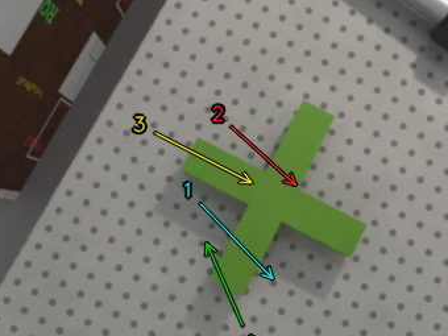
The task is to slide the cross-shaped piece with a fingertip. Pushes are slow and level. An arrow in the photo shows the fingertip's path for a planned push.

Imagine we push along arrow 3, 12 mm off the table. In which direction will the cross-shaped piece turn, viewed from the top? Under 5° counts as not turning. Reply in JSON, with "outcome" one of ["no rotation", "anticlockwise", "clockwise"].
{"outcome": "no rotation"}
